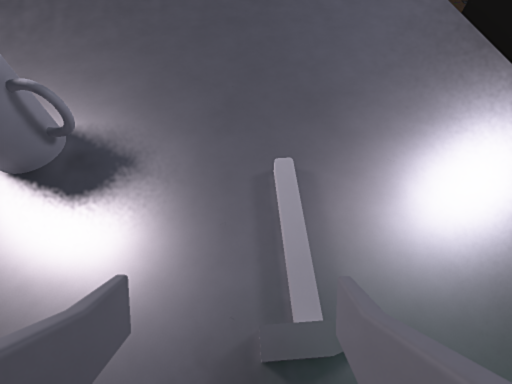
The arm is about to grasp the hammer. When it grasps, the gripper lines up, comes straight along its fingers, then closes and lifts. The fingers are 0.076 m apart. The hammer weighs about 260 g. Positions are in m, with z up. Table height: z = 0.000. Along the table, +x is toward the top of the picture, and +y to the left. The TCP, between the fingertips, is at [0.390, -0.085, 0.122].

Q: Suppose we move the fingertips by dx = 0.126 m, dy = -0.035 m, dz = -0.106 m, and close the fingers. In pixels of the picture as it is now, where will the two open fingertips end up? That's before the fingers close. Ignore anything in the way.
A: [244, 186] and [324, 187]

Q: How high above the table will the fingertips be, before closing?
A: 0.017 m

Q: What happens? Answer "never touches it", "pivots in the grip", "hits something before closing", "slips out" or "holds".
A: pivots in the grip
